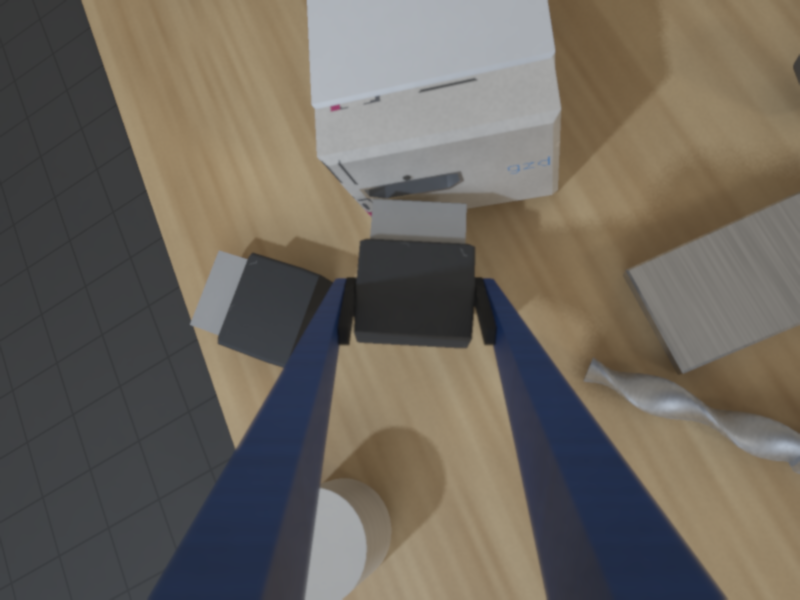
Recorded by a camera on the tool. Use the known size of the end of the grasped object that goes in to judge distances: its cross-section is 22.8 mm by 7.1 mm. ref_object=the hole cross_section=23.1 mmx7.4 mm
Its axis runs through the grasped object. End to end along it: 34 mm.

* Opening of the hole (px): (413, 187)
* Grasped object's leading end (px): (419, 207)
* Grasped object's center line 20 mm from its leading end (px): (415, 282)
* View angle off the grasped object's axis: 64°
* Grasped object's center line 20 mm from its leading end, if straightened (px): (426, 284)
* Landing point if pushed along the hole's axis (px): (418, 192)

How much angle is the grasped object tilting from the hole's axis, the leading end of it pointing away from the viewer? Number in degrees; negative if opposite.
5

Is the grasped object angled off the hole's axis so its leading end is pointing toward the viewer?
No

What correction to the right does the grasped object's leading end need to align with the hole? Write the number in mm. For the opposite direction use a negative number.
-1.1

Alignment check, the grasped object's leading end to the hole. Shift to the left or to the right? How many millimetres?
1.1 mm left

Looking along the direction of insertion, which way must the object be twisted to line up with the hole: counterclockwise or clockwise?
counterclockwise

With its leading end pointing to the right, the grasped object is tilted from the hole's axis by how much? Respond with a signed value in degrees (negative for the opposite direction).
7

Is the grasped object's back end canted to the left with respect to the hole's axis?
Yes

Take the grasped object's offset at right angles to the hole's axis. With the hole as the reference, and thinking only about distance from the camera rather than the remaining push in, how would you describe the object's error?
Further from the camera than the target

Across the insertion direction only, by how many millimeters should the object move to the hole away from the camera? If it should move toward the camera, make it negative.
-3.5 mm
